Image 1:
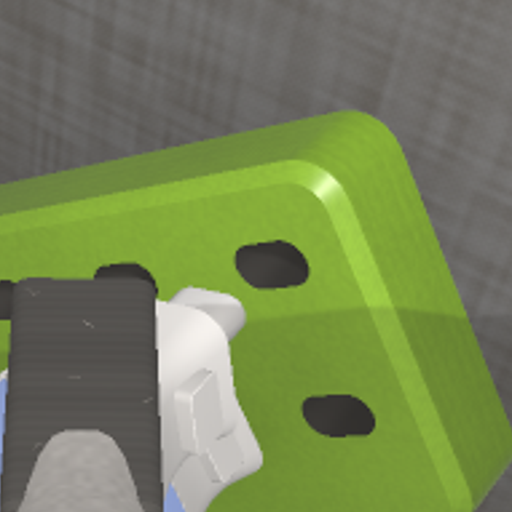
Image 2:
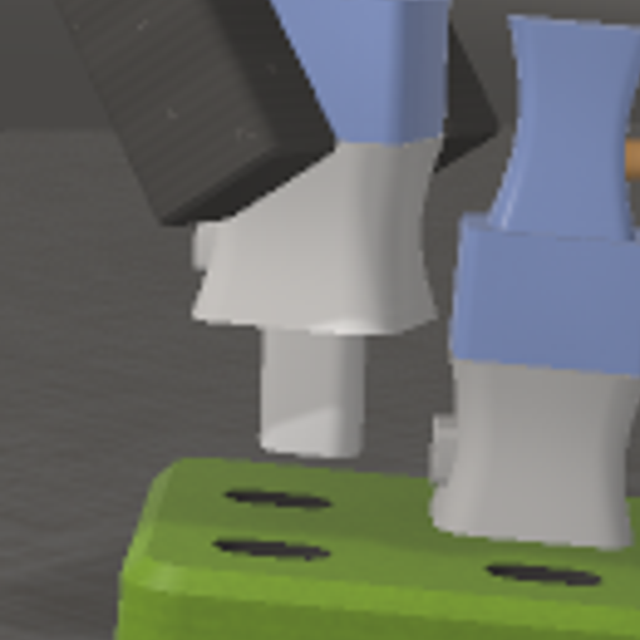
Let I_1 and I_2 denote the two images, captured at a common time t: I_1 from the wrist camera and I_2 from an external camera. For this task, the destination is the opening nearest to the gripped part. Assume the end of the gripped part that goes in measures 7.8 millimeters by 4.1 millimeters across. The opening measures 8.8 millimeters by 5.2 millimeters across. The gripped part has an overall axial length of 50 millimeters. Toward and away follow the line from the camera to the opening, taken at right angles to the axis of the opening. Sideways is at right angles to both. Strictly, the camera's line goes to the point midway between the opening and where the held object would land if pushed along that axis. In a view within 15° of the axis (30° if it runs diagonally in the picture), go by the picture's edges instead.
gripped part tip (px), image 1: [212, 307]
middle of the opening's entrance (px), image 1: [271, 265]
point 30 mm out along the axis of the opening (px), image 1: [92, 440]
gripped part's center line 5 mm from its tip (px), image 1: [185, 335]
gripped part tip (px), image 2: [310, 450]
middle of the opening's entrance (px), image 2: [271, 549]
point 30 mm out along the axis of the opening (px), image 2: [309, 146]
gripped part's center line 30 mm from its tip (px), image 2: [326, 41]
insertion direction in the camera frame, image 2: [-0.09, 0.99, 0.12]
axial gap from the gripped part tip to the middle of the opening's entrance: 0.0077 m
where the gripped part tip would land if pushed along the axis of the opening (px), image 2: [300, 552]
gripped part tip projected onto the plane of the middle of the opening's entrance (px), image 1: [254, 266]

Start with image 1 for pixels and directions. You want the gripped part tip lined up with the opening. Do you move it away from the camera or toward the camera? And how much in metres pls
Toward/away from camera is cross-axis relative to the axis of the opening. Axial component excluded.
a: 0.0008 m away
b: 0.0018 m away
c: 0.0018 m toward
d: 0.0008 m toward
c

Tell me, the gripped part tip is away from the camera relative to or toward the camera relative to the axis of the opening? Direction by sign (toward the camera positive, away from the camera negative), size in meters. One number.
-0.0018

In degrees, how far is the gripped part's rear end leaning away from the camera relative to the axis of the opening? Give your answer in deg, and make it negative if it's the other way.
-3

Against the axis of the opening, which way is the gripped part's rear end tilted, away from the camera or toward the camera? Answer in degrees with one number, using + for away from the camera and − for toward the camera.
-3

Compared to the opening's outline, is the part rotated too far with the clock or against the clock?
with

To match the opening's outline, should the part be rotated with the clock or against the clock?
against

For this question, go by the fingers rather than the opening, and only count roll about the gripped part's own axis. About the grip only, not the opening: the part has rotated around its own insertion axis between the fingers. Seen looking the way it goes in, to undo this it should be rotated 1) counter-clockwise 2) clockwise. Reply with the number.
2

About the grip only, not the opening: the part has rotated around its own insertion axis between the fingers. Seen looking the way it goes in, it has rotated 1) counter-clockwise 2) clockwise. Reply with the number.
1
